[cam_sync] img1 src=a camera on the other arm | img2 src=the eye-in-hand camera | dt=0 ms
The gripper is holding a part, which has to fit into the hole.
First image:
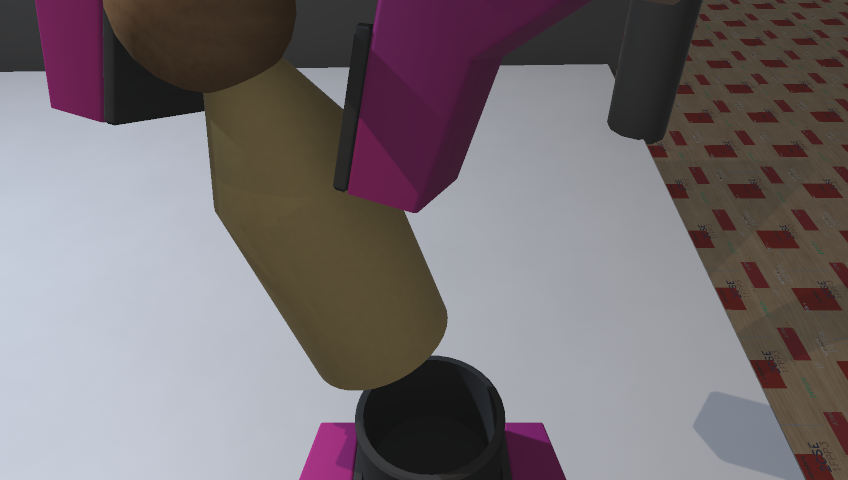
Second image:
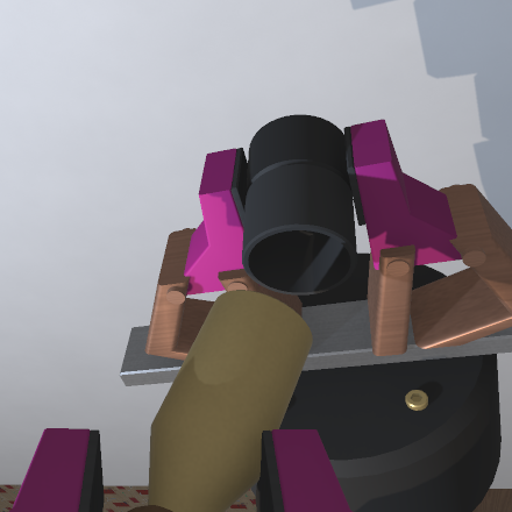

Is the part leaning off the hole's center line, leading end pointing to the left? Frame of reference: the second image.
No

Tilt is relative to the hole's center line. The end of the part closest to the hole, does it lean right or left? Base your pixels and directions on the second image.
It leans right.
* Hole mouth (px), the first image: (429, 412)
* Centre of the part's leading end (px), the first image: (382, 336)
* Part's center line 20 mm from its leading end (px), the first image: (319, 218)
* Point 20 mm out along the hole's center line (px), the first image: (427, 318)
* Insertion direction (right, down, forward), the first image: [0.02, 0.78, 0.62]
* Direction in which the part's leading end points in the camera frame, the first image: [0.33, 0.79, 0.52]
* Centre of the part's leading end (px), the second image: (262, 322)
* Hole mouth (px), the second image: (298, 263)
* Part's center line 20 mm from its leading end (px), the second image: (220, 416)
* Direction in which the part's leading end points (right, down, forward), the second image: [0.42, -0.71, 0.57]
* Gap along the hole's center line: 0.0144 m
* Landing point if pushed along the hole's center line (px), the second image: (265, 260)
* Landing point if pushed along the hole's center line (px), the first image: (388, 401)
